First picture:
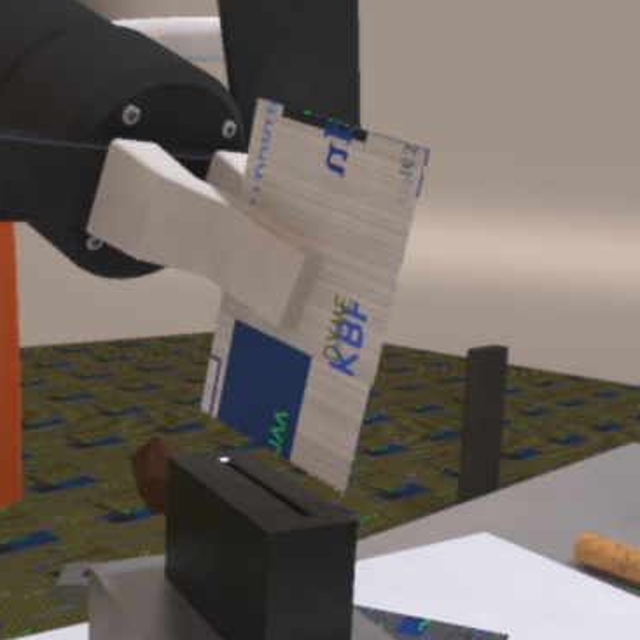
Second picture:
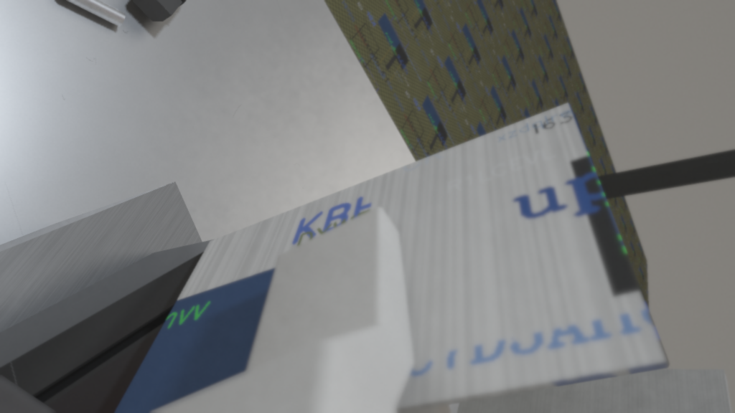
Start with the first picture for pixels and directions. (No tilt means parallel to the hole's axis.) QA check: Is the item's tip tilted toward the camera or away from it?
The tip is tilted 10° away from the camera.
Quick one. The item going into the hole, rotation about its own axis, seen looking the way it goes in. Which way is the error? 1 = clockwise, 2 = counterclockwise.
2
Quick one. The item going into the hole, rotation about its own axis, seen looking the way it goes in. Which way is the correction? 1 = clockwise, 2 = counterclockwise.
1
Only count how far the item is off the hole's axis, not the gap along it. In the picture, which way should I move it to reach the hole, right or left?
left
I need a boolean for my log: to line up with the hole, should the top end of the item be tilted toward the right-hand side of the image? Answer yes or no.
no
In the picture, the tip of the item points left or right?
left
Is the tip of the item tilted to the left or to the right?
The tip is tilted to the left.
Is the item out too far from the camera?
No
